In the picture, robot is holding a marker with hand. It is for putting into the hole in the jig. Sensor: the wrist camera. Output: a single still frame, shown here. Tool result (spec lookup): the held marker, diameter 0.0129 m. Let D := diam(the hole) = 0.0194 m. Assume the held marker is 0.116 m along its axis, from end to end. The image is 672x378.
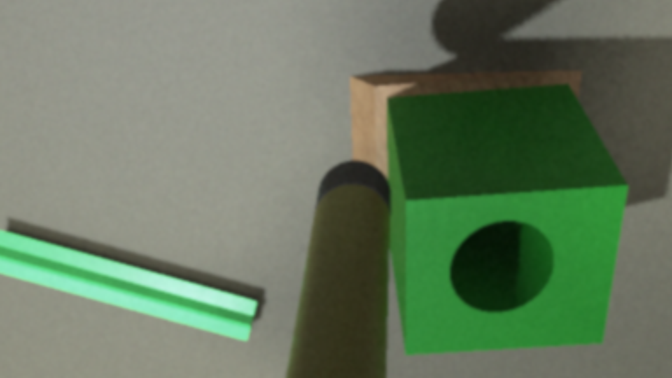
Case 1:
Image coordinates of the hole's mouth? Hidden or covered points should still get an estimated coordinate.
(501, 268)

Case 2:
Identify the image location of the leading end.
(354, 193)

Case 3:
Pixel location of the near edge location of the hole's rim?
(493, 222)

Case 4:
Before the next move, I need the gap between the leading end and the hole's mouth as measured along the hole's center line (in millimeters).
0.7 mm

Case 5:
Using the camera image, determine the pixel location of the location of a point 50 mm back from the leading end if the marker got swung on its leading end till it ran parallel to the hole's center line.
(370, 354)

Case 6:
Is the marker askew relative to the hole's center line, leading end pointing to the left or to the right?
right

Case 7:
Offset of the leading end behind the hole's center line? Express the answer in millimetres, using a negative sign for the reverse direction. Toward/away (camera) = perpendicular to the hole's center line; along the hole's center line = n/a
-22.3

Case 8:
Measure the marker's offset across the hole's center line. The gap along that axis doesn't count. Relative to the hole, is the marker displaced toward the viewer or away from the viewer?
Toward the viewer

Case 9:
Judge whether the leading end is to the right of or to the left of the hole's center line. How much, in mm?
left, 22.8 mm

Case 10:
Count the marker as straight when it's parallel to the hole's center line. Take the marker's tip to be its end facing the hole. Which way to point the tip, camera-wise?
Toward the camera.

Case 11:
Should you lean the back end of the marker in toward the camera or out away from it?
away
